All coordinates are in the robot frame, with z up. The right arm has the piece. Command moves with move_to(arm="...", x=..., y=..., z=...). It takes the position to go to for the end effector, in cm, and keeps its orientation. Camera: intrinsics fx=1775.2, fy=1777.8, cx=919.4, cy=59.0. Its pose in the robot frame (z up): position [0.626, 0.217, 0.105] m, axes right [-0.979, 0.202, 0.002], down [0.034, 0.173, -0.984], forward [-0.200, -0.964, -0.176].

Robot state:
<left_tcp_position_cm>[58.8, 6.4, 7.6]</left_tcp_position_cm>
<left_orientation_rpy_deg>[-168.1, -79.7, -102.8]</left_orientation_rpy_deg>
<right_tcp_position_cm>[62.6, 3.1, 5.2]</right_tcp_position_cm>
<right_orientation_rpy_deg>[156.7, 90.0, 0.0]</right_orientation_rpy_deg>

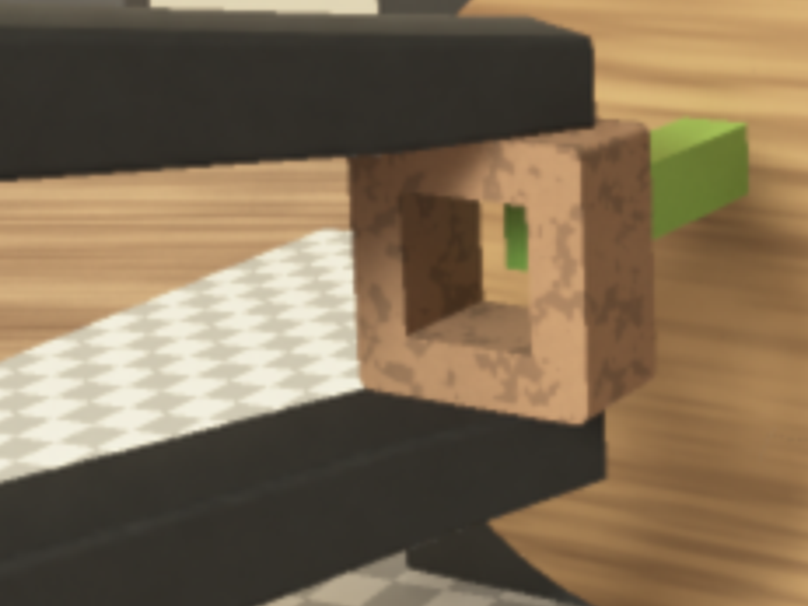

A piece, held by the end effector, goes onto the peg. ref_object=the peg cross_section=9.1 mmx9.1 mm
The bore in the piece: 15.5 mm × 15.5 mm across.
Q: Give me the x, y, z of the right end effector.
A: [62.6, 3.1, 5.2]

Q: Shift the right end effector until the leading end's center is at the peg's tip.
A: move_to(arm="right", x=62.6, y=3.1, z=5.3)

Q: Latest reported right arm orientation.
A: [156.7, 90.0, 0.0]
